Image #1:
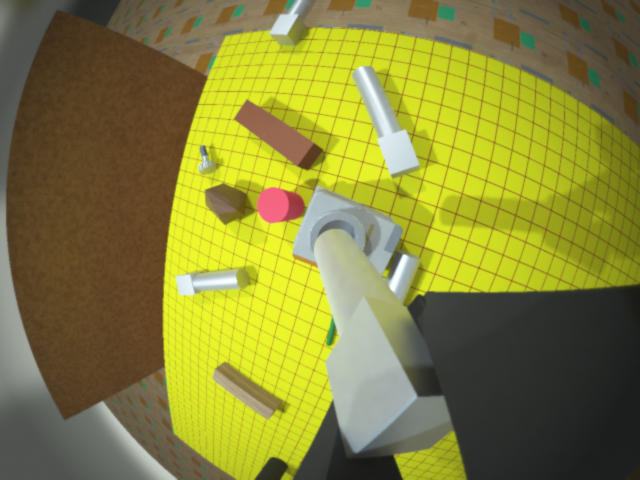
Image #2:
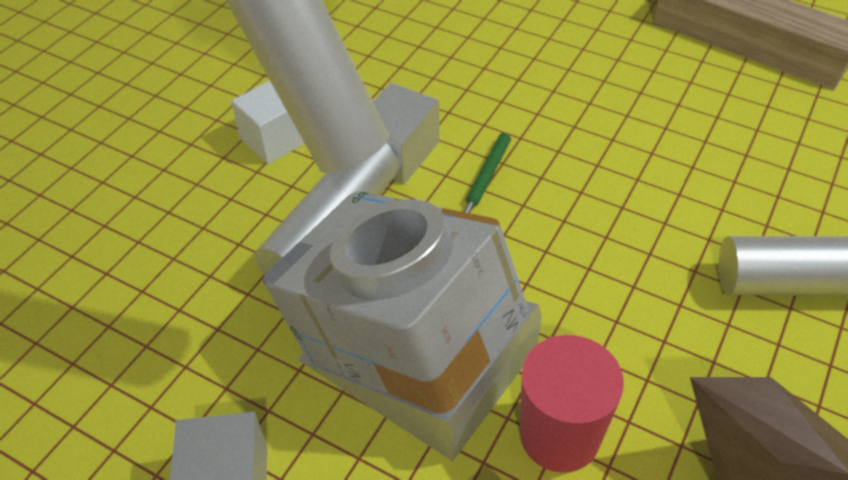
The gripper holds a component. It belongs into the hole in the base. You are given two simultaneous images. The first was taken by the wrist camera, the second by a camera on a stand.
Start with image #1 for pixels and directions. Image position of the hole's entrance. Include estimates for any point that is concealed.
(337, 240)

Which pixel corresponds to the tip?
(334, 248)

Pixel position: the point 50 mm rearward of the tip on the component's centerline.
(356, 291)

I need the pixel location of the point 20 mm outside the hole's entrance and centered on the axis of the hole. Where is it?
(339, 247)

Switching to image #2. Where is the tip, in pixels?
(353, 151)

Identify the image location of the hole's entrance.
(386, 236)

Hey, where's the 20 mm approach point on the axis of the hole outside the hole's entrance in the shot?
(366, 191)

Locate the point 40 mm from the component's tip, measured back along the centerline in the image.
(294, 38)

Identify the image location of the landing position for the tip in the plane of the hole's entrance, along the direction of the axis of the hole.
(394, 243)

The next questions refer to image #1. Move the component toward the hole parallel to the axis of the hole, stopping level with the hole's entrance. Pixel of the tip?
(331, 234)

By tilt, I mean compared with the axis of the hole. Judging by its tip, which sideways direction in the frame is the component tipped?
Left

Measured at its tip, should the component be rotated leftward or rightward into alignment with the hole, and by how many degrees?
Rightward, 8°

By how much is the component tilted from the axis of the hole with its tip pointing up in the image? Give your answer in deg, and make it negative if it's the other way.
5

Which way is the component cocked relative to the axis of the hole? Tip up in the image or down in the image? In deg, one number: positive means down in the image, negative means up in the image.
-5

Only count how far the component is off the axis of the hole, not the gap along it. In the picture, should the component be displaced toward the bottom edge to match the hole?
Yes

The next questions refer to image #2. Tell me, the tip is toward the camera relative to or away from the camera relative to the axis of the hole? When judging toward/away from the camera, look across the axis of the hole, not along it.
toward

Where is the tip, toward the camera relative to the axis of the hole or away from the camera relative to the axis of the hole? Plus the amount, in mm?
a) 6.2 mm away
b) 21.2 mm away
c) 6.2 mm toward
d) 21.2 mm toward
c
